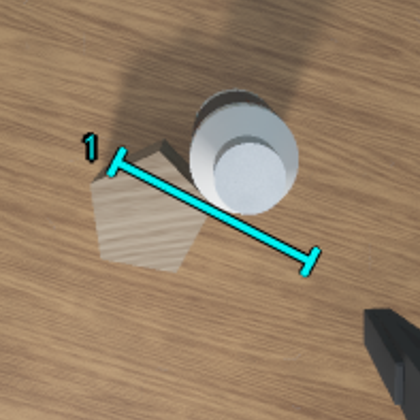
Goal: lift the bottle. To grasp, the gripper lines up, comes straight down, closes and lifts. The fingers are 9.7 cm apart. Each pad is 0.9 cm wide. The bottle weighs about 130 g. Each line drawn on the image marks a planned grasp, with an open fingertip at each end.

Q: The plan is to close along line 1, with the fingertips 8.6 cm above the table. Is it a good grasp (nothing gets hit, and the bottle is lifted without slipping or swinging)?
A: No
